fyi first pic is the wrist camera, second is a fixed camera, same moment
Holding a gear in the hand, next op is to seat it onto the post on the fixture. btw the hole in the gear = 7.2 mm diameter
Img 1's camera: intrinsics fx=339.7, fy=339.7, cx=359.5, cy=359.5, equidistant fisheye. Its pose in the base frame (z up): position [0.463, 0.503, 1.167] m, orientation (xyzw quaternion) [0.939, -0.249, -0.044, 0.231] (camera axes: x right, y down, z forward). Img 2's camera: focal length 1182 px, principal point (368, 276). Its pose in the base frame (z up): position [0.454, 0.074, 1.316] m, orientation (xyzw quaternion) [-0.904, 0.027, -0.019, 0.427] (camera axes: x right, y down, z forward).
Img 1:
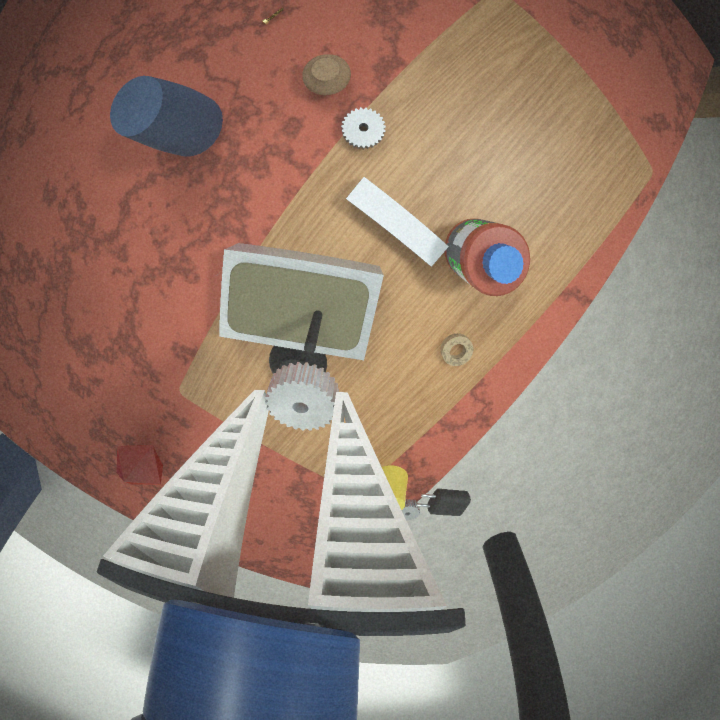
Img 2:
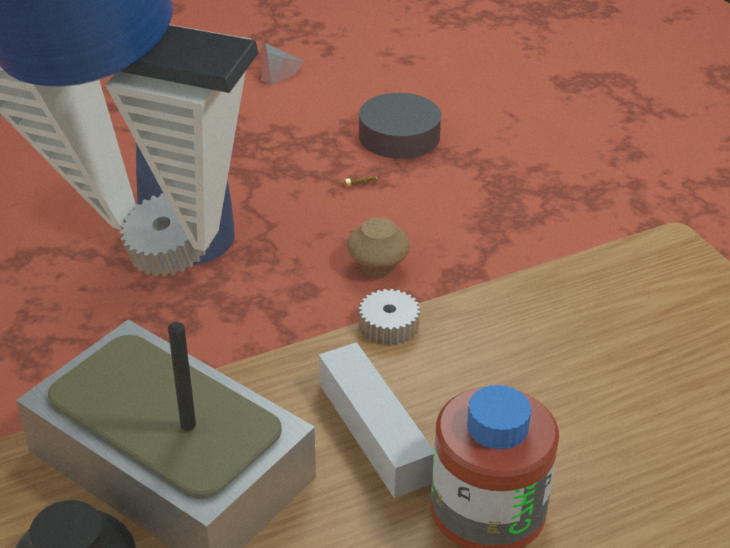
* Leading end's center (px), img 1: (304, 388)
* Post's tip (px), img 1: (309, 349)
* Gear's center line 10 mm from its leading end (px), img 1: (301, 404)
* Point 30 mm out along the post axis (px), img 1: (303, 375)
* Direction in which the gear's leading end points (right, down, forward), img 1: [0.03, -0.64, 0.77]
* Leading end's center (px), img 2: (169, 244)
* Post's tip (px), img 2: (175, 324)
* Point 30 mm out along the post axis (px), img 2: (168, 268)
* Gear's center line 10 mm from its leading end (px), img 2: (162, 227)
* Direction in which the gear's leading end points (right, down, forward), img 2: [0.14, 0.65, 0.75]
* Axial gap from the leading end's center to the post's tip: 42 mm
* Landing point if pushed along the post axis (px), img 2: (179, 326)
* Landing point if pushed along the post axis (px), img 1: (312, 349)

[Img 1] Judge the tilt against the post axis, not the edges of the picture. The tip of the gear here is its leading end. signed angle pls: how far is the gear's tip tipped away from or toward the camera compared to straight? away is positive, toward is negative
-13.2°

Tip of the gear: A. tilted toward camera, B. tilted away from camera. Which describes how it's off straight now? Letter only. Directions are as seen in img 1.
A

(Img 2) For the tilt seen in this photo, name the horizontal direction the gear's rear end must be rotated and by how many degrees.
Right, 10.6°

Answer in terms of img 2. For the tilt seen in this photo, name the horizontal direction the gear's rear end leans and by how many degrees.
Left, 10.6°

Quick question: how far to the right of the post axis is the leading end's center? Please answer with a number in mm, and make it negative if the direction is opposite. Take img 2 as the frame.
1

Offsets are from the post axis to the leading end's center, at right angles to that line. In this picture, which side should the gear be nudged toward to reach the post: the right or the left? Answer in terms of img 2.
It should be nudged toward the left.
